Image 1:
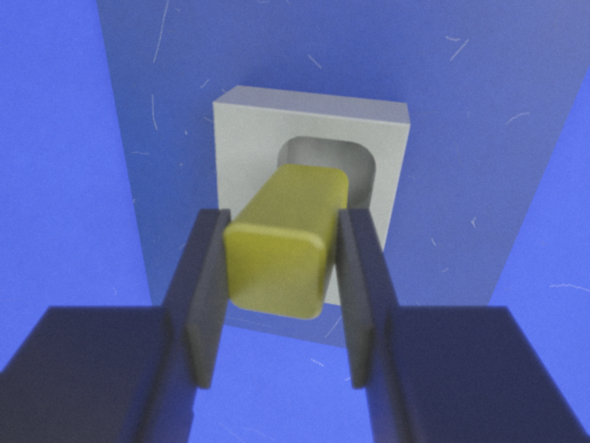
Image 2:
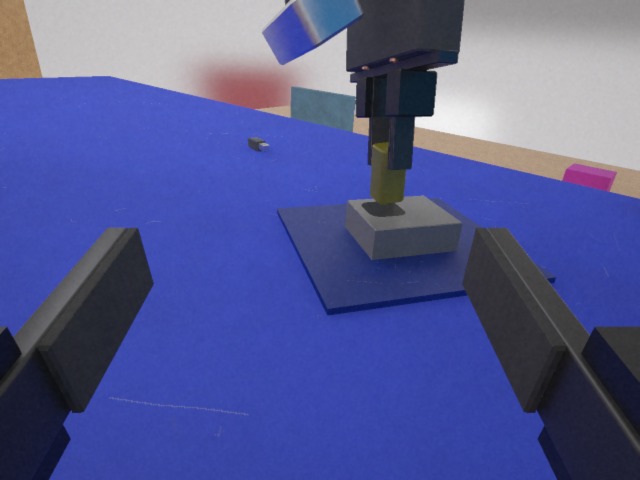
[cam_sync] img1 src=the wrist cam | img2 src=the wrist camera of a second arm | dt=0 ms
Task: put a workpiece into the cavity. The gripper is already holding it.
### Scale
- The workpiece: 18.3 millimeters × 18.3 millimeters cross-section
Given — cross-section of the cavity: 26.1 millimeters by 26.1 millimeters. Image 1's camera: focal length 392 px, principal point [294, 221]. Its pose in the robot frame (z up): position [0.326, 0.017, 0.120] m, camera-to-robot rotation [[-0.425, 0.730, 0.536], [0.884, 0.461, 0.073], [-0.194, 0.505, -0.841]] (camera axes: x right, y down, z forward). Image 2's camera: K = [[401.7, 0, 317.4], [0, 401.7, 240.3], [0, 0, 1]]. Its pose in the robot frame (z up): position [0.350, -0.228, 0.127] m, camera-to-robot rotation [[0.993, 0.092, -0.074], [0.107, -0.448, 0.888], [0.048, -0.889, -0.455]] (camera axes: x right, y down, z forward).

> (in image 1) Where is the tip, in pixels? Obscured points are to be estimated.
[310, 199]
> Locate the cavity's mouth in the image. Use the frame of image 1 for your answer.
[323, 185]
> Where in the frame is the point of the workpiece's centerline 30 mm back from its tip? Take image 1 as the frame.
[279, 260]
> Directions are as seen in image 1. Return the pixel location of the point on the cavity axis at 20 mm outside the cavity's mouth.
[312, 223]
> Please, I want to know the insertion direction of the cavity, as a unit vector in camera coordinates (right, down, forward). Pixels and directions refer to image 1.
[0.19, -0.51, 0.84]
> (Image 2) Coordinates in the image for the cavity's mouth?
[383, 208]
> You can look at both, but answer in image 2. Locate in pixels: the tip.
[386, 198]
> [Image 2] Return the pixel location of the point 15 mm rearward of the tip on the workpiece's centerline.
[387, 177]
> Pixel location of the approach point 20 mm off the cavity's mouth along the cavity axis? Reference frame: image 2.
[386, 180]
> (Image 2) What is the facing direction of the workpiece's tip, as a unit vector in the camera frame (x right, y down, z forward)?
[0.02, 0.86, 0.51]
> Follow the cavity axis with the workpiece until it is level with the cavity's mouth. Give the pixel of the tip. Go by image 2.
[384, 209]
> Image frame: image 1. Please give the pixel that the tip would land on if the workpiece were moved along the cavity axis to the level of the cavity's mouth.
[315, 185]
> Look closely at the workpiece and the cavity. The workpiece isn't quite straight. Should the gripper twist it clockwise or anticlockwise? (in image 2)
clockwise
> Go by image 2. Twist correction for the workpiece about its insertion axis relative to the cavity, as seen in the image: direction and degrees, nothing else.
clockwise 3.1°
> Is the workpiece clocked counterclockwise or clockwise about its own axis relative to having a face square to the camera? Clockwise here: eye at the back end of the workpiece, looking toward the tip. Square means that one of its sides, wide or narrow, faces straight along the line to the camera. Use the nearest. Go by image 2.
counterclockwise
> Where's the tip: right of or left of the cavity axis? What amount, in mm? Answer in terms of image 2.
right, 1.3 mm
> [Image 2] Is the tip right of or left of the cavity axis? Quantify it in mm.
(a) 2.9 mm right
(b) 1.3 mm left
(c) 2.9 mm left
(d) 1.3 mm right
d
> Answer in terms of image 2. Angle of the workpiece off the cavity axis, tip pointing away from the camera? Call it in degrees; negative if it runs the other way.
+4.2
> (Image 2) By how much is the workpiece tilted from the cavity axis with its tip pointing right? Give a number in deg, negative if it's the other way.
+2.9
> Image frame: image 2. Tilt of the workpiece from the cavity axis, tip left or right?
right
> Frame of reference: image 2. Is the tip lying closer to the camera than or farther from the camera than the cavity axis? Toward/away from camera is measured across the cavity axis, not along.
closer
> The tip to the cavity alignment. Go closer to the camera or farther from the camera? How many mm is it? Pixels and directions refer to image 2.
farther, 1.8 mm
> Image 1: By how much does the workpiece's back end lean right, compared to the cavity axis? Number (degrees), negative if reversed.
-3.2
